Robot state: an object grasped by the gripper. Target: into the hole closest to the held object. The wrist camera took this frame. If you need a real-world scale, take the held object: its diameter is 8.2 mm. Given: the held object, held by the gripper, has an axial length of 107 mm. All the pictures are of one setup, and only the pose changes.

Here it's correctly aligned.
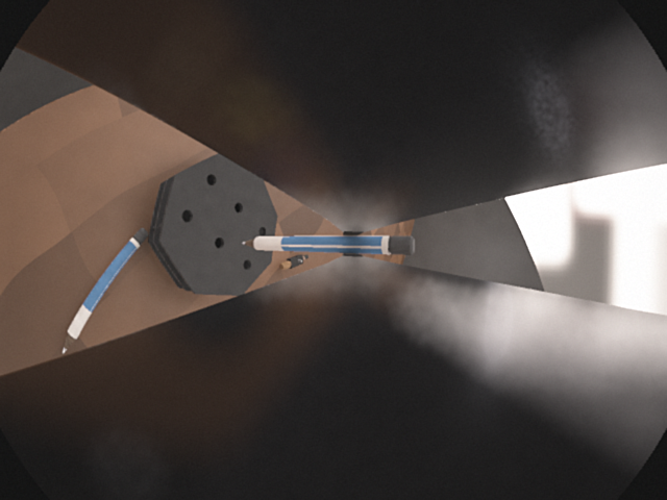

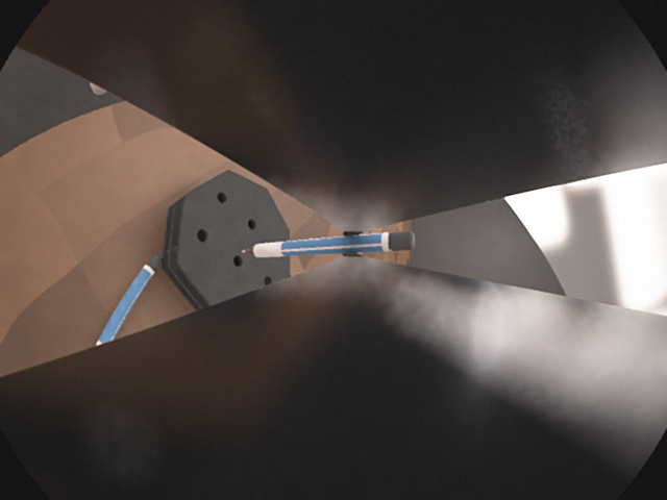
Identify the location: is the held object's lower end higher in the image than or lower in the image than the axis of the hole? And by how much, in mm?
Higher, 6 mm
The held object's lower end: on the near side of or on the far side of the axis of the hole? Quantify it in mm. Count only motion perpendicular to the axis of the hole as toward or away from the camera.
Near side, 6 mm
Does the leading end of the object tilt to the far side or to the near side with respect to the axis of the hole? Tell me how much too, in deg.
Far side, 1 degree

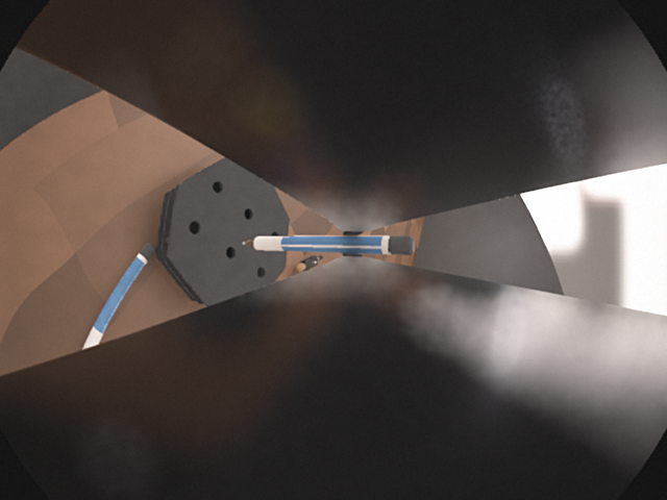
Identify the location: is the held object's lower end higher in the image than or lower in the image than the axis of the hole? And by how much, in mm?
Higher, 6 mm
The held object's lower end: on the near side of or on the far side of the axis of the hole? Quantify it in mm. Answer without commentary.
Near side, 1 mm
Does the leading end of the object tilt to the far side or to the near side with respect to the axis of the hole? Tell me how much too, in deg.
Near side, 3 degrees

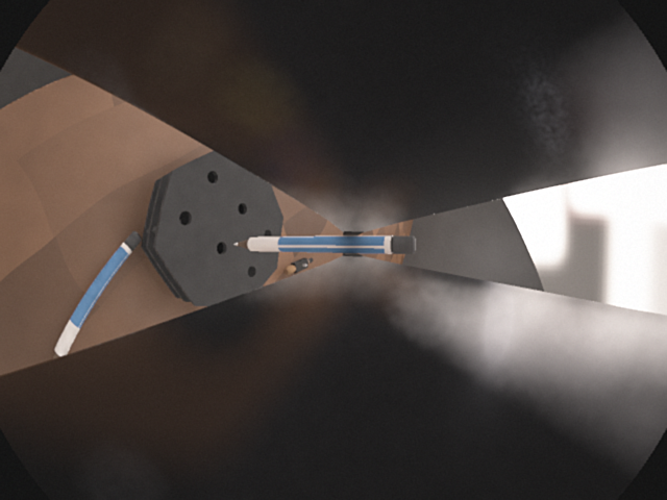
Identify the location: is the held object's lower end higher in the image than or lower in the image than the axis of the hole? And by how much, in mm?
Higher, 3 mm
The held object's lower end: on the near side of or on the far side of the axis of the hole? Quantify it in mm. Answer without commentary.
Far side, 2 mm
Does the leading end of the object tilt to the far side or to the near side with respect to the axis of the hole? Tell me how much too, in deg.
Near side, 4 degrees
